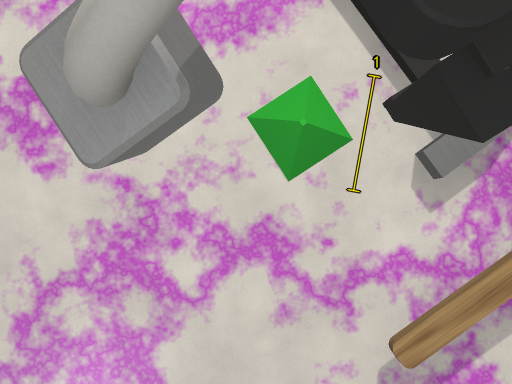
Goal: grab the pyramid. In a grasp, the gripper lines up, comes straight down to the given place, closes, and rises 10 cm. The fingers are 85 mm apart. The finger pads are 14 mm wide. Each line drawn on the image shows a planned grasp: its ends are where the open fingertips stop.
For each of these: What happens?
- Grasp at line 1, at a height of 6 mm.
The fingers miss it, and close on air.
